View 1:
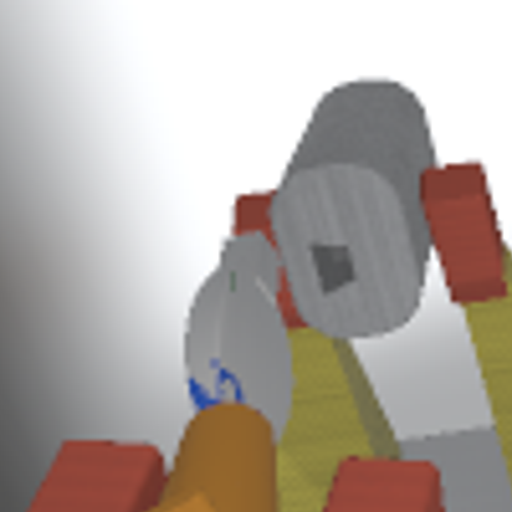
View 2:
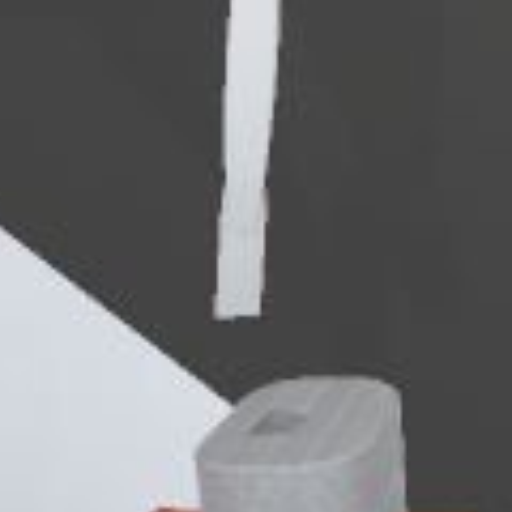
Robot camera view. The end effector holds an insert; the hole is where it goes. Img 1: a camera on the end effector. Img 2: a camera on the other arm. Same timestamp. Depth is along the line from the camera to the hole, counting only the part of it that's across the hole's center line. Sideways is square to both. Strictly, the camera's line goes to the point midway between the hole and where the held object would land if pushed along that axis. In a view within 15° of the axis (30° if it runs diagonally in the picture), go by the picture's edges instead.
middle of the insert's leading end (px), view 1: (255,252)
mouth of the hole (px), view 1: (333,266)
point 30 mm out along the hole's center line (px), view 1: (293,384)
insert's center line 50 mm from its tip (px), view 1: (224,470)
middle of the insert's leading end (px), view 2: (238,308)
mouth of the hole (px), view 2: (279,421)
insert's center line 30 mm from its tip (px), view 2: (255,26)
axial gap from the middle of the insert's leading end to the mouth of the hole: 9.7 mm
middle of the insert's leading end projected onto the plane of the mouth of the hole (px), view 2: (246,393)
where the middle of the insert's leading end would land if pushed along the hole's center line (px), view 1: (270,219)
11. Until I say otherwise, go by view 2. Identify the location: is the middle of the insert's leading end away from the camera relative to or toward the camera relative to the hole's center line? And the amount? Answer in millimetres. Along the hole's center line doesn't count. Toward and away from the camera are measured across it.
away, 9.9 mm
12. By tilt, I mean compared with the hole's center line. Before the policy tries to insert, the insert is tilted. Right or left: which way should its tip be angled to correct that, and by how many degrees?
Right, 8 degrees
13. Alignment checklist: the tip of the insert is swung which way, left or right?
left
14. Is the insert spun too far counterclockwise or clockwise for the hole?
Counterclockwise
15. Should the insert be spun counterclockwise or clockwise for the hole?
Clockwise
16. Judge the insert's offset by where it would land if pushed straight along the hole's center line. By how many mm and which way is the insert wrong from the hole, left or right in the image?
3.0 mm left
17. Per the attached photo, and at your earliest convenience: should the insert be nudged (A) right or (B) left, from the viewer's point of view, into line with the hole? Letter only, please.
A
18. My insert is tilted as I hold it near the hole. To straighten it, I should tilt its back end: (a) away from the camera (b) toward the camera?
a
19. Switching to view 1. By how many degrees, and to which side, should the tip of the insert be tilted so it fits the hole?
7° to the right
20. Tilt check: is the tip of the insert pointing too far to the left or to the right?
left
